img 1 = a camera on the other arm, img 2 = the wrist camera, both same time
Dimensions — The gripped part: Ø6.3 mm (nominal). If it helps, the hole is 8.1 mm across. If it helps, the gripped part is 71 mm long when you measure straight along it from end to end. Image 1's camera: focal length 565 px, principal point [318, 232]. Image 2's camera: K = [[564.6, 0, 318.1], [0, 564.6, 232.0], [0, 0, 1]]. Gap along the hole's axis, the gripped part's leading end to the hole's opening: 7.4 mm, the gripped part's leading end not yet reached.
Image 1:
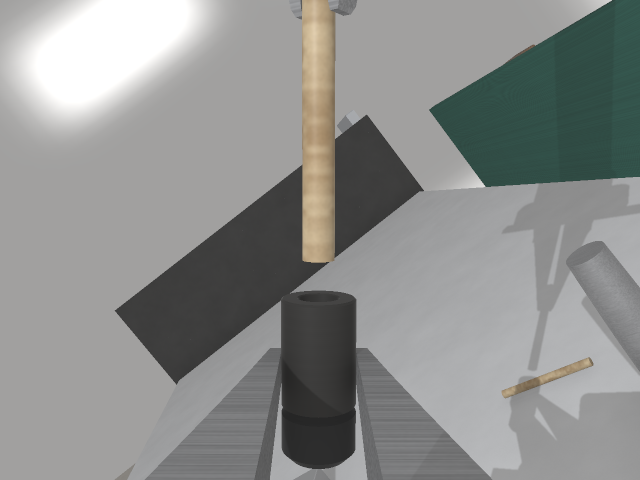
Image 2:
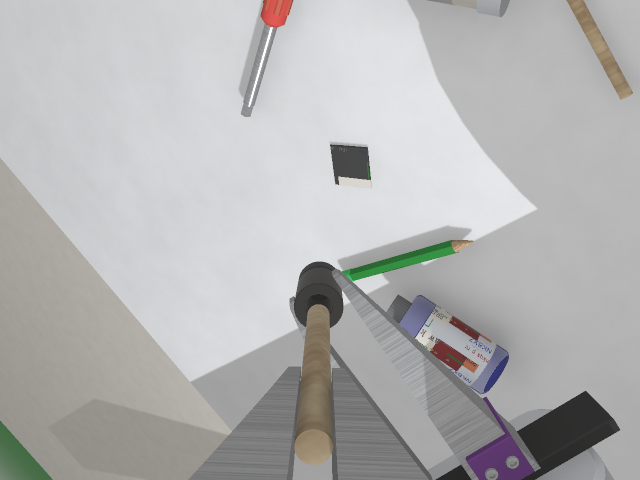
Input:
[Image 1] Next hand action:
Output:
It's lined up and straight, so push it straight in.
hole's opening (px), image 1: [318, 297]
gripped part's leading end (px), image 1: [318, 260]
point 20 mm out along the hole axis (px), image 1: [318, 196]
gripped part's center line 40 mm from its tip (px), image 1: [318, 51]
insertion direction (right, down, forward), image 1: [0.00, 1.00, 0.09]
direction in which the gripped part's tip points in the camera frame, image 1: [0.00, 1.00, 0.09]
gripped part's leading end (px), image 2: [318, 314]
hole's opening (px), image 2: [318, 307]
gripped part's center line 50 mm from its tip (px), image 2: [315, 391]
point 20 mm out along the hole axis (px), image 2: [317, 329]
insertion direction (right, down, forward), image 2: [0.01, -0.16, 0.99]
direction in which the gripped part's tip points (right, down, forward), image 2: [0.01, -0.16, 0.99]
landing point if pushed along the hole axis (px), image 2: [318, 307]
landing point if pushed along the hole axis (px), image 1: [318, 297]
